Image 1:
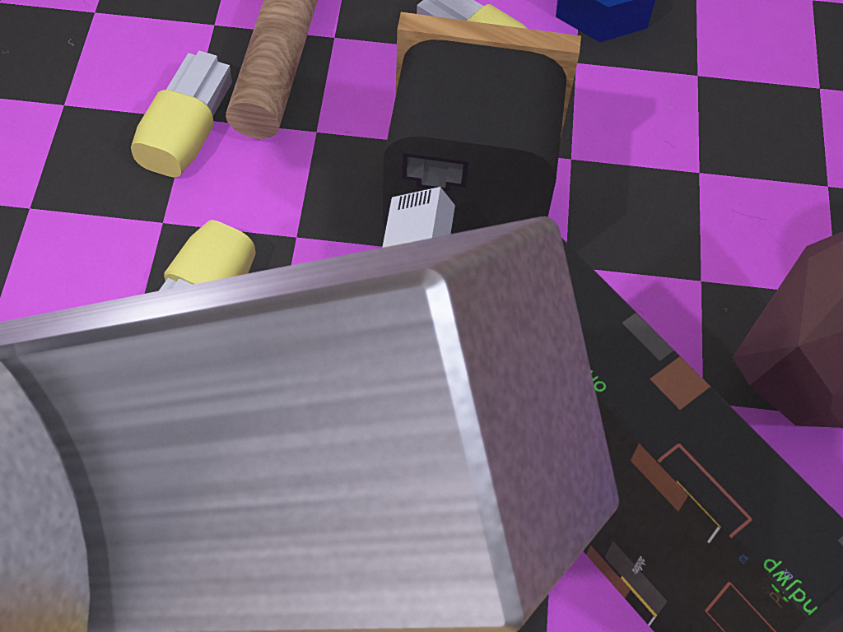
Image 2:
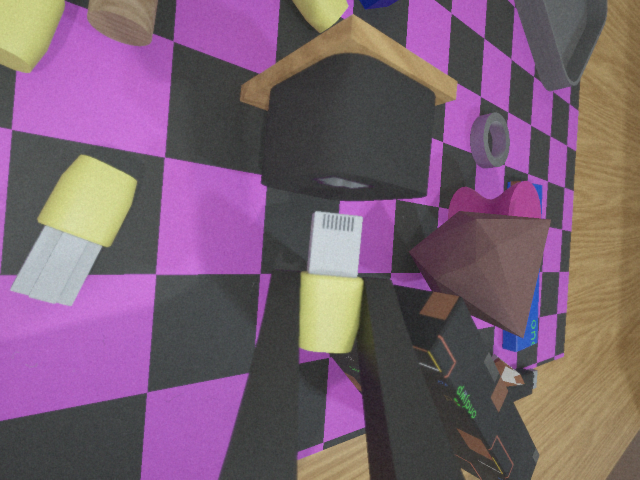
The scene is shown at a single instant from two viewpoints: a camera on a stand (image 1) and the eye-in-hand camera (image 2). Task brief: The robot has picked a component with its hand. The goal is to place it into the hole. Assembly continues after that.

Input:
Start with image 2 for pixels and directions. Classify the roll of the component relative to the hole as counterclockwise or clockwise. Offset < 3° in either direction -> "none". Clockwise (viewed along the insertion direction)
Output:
Counterclockwise
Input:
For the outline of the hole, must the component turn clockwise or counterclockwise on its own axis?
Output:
Clockwise
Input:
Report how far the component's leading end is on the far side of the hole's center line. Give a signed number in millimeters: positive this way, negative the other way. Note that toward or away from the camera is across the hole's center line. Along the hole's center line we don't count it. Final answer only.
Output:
-0.9
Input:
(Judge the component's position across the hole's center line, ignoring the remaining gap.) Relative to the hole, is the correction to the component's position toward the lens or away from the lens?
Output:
Away from the lens
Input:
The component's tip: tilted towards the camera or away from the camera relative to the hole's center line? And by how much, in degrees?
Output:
0°
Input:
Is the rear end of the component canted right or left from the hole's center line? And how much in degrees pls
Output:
0°
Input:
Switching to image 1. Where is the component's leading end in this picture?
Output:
(423, 200)
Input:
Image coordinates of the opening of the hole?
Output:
(434, 170)
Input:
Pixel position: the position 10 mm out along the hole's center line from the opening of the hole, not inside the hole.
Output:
(428, 208)
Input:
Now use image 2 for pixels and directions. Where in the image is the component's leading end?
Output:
(336, 214)
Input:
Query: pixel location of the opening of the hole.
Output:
(343, 182)
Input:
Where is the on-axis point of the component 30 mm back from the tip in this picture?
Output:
(325, 335)
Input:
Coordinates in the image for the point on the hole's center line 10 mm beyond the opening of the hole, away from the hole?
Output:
(339, 222)
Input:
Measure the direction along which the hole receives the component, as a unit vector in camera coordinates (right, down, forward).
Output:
[0.10, -0.99, 0.04]
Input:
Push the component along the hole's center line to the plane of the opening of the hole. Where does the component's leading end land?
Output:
(340, 181)
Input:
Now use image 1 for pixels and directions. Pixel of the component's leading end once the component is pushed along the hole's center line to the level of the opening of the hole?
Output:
(429, 169)
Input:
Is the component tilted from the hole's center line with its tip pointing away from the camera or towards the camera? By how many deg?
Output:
0°
